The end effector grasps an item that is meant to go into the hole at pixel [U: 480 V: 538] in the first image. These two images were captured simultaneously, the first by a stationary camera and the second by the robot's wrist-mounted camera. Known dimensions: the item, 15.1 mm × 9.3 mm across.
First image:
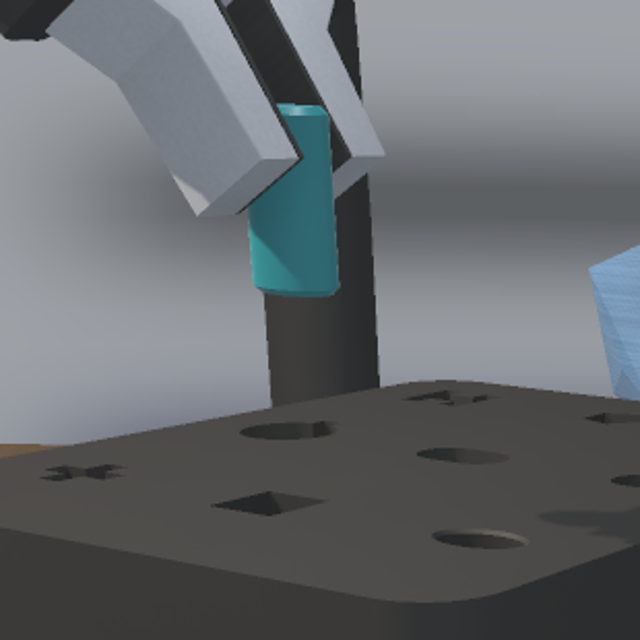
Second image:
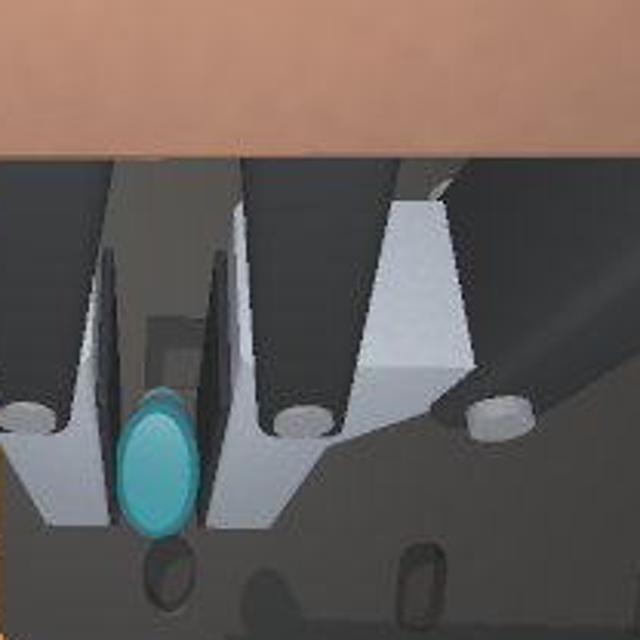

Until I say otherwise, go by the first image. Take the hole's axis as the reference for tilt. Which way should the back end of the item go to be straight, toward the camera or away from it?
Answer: Away from the camera, by 2°.
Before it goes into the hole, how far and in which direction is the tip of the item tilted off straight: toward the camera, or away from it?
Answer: 2° away from the camera
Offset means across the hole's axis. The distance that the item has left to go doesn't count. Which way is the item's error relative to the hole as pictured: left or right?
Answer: Left
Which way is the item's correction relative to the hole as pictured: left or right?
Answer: Right
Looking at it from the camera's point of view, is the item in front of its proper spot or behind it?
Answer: behind
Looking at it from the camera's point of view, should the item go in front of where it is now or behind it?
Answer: front
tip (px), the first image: x=296, y=292
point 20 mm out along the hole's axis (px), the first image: x=476, y=409
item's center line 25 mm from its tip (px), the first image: x=284, y=125
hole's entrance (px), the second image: x=170, y=575
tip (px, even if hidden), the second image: x=161, y=438
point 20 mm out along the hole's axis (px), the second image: x=173, y=610
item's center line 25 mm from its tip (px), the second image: x=157, y=468
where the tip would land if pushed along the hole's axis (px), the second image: x=158, y=416
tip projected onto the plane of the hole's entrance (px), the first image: x=308, y=516
